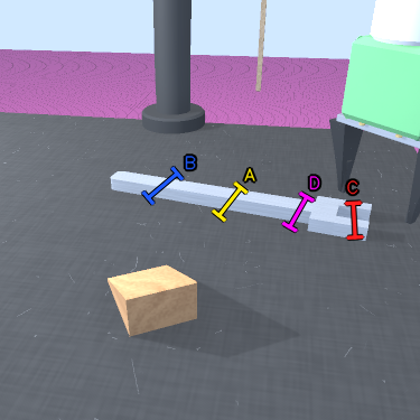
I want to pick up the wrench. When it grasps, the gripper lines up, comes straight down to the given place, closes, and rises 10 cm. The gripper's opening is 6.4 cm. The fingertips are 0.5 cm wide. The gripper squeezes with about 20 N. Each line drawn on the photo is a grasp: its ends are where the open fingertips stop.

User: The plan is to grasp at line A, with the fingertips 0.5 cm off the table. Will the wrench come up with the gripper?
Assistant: Yes
